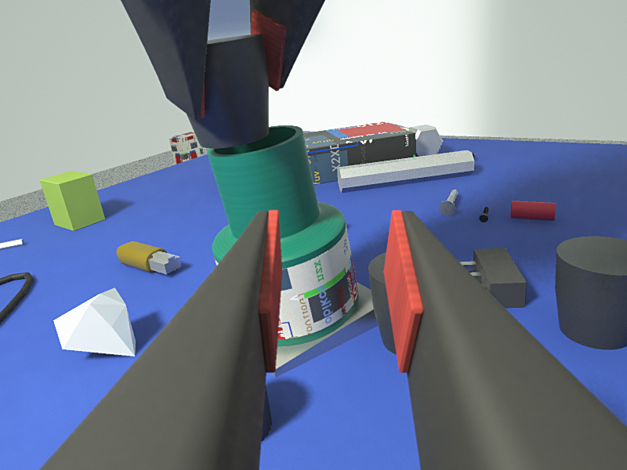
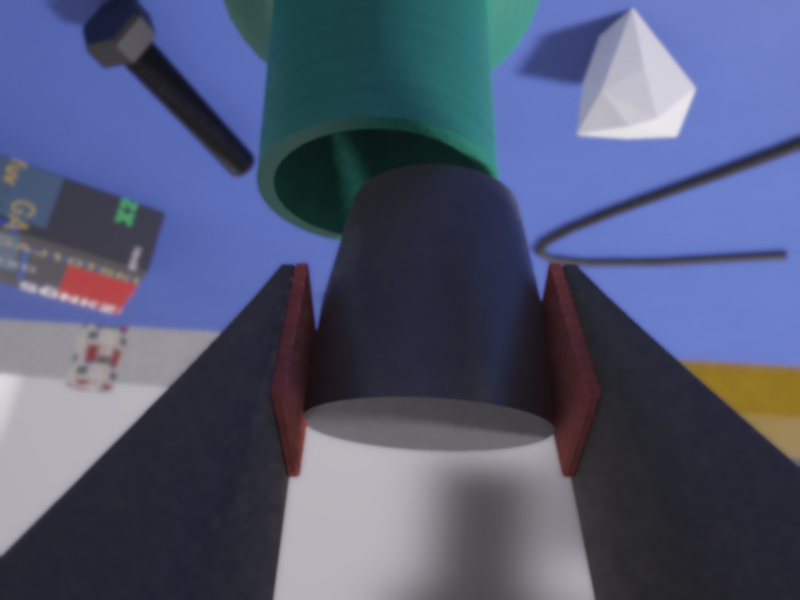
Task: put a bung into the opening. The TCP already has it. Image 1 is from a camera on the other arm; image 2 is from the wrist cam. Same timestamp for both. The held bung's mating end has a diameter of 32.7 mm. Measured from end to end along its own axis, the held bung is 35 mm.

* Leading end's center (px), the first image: (234, 138)
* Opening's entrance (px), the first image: (254, 140)
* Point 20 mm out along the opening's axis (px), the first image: (241, 89)
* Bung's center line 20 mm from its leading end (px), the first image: (223, 84)
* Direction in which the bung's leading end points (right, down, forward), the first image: [0.13, 0.89, 0.43]
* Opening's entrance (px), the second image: (378, 192)
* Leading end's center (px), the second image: (435, 213)
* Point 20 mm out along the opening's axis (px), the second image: (376, 307)
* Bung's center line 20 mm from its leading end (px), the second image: (430, 329)
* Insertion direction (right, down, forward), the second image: [0.00, -0.93, 0.36]
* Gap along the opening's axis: 4 mm
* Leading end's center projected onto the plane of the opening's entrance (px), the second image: (434, 192)
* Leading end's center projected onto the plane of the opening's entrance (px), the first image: (236, 147)
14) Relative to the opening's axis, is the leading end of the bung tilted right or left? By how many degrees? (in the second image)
3° right
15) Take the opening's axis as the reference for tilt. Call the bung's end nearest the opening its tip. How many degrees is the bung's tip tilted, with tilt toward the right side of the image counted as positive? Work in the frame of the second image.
3°
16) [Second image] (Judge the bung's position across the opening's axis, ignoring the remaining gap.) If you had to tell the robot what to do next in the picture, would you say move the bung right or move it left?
I'd say move it left.
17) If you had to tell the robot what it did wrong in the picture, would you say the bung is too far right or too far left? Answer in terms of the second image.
I'd say it's too far right.
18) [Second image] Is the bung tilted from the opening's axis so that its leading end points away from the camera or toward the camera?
Away
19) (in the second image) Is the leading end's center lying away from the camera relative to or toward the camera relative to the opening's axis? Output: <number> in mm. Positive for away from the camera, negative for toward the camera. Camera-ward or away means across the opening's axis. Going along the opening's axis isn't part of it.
0
